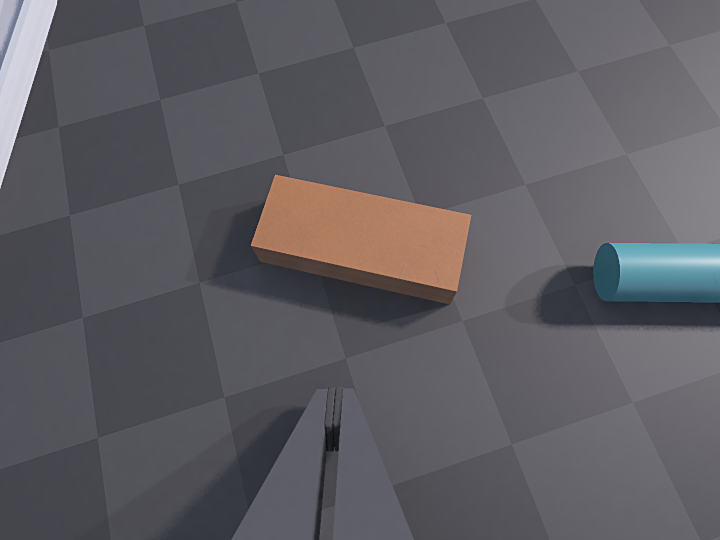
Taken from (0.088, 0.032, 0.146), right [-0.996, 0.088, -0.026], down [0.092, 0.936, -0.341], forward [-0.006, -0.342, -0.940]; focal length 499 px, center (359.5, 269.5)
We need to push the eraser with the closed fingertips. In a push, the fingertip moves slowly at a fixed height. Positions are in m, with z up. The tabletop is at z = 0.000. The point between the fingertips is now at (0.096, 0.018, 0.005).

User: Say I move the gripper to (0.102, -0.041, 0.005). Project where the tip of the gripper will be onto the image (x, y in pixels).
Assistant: (306, 209)

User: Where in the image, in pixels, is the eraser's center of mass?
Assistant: (362, 239)

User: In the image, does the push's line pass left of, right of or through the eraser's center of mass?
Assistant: Left of it

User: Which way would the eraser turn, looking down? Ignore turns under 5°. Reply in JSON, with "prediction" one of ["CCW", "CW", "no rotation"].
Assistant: {"prediction": "CW"}
